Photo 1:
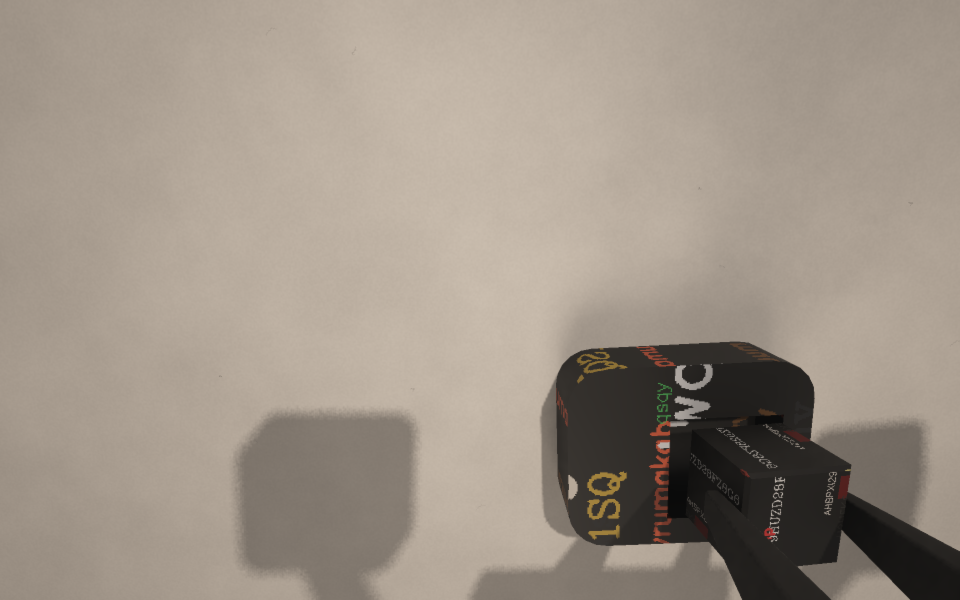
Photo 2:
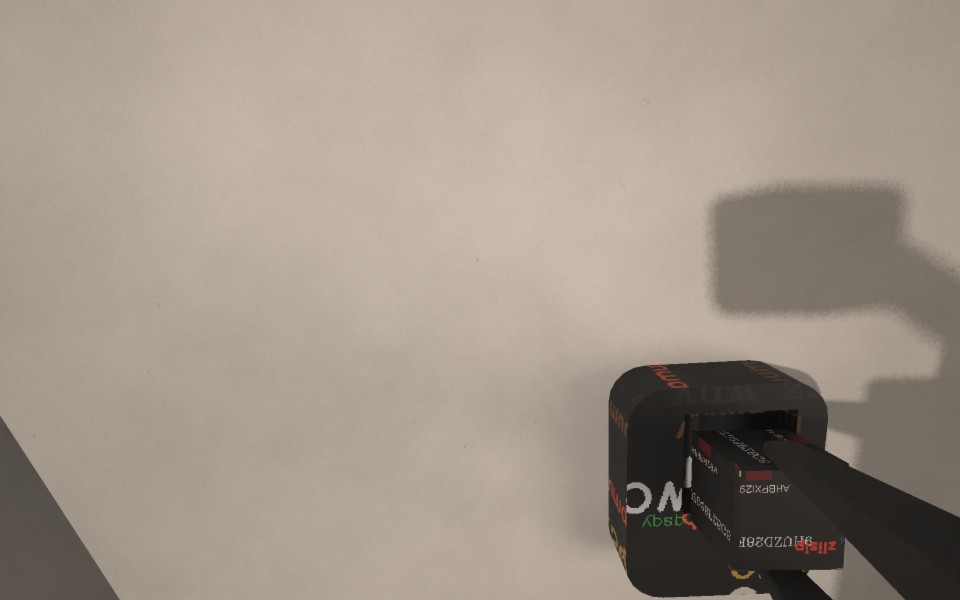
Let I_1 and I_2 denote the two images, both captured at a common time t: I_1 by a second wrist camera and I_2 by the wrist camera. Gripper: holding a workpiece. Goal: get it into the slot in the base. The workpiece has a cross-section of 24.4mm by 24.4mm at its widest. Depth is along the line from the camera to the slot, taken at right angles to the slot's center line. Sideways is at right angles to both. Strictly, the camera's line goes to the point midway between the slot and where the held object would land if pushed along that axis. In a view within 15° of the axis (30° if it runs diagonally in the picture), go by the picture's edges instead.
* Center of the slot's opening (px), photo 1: (723, 468)
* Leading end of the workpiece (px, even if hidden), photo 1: (731, 467)
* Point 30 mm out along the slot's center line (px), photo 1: (801, 549)
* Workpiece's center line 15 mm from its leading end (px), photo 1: (773, 503)
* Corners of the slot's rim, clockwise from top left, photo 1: (670, 419), (783, 414), (775, 514), (667, 518)
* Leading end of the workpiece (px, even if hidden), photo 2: (736, 473)
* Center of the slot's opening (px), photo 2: (738, 463)
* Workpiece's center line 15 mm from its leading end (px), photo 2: (773, 504)
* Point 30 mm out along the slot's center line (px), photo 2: (820, 542)
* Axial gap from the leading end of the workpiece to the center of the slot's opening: 4.1 mm
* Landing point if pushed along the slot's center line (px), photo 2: (728, 465)
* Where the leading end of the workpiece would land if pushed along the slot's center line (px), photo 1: (722, 459)

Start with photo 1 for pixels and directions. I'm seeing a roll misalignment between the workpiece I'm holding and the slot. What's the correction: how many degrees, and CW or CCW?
2° CCW

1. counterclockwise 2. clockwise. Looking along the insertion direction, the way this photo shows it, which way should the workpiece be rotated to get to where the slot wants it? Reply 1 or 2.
1

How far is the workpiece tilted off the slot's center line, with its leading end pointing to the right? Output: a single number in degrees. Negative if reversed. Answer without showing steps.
-5

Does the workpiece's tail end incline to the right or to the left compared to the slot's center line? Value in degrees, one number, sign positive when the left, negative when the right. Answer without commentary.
-5

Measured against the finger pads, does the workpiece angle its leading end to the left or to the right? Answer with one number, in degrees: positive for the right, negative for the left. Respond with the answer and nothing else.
-6
